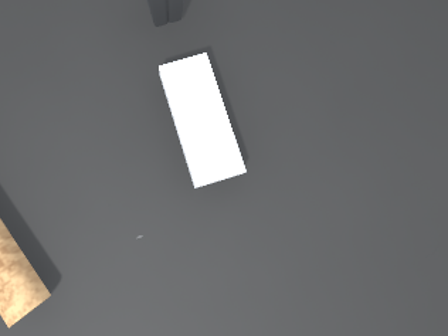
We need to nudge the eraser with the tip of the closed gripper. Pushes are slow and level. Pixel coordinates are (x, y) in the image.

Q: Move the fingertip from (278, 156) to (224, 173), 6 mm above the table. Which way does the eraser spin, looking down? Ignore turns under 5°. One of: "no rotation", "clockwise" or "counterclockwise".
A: clockwise
